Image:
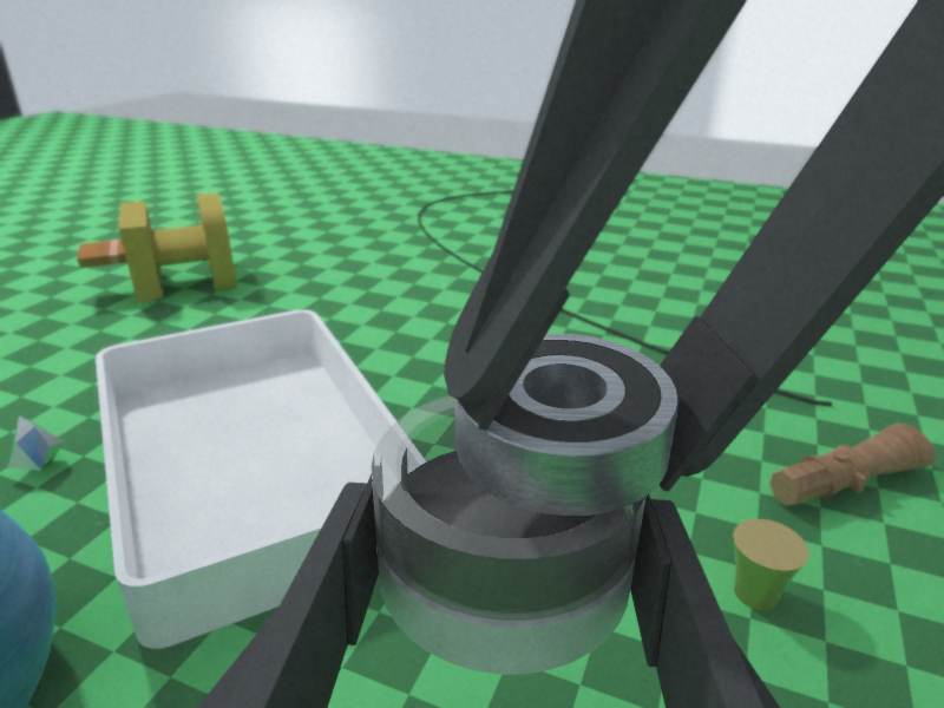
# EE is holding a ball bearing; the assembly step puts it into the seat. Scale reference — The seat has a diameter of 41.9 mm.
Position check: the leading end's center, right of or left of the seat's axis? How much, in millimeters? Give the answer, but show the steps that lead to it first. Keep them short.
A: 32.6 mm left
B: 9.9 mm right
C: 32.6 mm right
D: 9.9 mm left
Leading end at [560, 441], seat at [508, 459]
Gap along the axis ≈ 3.1 mm
Pushed straight in, it lands at [559, 454]
Its miss has a component of 50.6 px right
Scale that way ≈ 5.12 px/mm
Offset = 50.6 / 5.12 = 9.9 mm
=> B

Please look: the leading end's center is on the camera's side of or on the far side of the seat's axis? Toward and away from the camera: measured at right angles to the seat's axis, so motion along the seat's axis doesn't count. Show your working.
Leading end at [560, 441], seat at [508, 459]
Gap along the axis ≈ 3.1 mm
Pushed straight in, it lands at [559, 454]
Its miss has a component of 8.7 px away from the camera
Scale that way ≈ 3.04 px/mm
Offset = 8.7 / 3.04 = 2.9 mm
=> Far side

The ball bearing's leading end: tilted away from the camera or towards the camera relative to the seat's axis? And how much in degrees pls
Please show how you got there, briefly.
If it were straight, the ball bearing would be seen about 55° from end-on
It's seen about 53° from end-on
Its tail end leans 55 - 53 = 2° towards the camera, so its leading end points away from the camera
=> 2 degrees away

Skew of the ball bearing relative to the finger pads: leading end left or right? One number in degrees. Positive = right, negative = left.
28

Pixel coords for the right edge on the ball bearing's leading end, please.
[668, 449]

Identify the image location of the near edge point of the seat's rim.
[499, 533]

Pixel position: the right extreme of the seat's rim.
[617, 468]

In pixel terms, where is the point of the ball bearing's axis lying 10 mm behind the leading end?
[563, 399]

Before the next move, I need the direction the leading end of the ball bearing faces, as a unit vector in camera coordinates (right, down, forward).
[0.01, 0.87, 0.50]

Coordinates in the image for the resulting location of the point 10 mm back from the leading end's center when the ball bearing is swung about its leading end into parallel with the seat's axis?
[564, 398]
